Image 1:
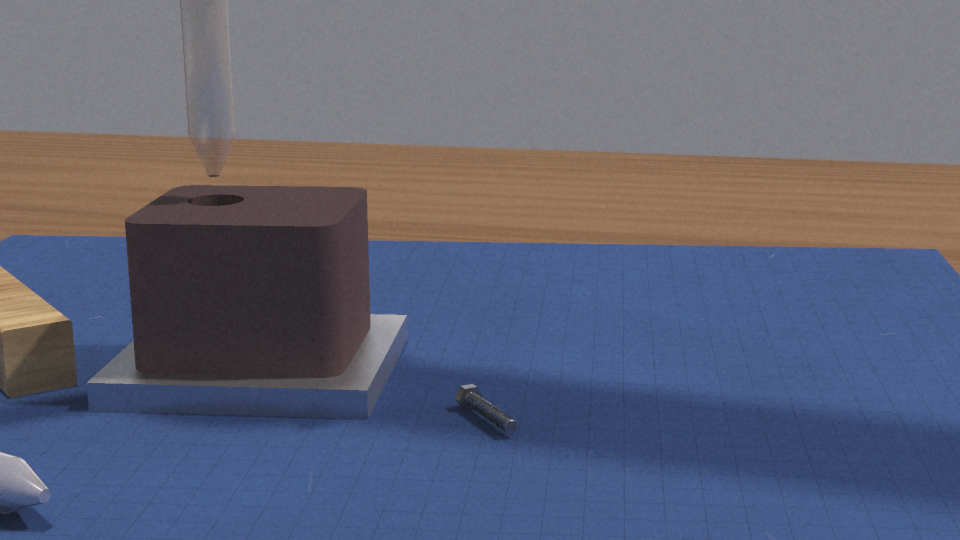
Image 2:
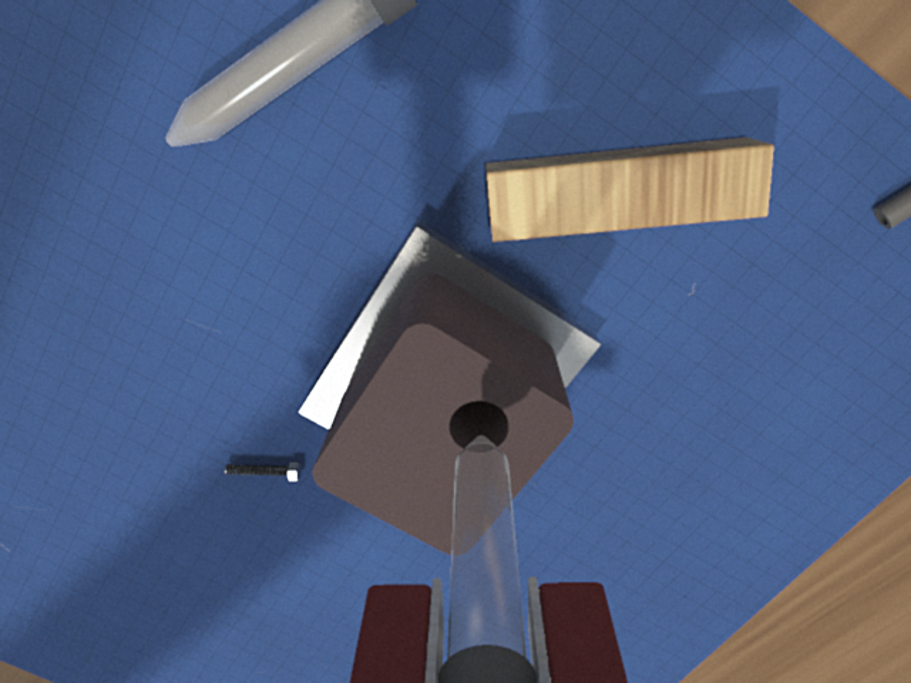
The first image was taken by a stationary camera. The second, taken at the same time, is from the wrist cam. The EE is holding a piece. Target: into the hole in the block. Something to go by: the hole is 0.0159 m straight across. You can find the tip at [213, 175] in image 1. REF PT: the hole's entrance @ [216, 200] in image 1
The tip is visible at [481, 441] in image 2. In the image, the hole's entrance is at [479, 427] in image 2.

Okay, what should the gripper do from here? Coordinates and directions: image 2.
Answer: It's lined up and straight, so slide it straight in.

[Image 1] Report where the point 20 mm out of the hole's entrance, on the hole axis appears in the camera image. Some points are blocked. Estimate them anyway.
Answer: [212, 130]

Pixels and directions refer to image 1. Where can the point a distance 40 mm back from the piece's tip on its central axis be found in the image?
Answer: [205, 33]

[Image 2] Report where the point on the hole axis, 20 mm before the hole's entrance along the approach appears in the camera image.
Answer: [479, 471]

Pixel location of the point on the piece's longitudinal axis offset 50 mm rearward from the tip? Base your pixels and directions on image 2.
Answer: [484, 587]

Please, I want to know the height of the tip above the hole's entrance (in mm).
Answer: 6.9 mm

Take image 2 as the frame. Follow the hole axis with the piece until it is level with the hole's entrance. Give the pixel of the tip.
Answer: [480, 426]

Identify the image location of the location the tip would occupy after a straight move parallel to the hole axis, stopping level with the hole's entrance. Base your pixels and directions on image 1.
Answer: [215, 199]

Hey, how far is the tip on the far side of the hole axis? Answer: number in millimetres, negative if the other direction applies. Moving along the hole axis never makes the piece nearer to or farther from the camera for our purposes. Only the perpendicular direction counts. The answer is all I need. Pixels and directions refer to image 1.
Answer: 0.4

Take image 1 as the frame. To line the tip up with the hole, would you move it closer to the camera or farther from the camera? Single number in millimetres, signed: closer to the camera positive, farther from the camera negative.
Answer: 0.4
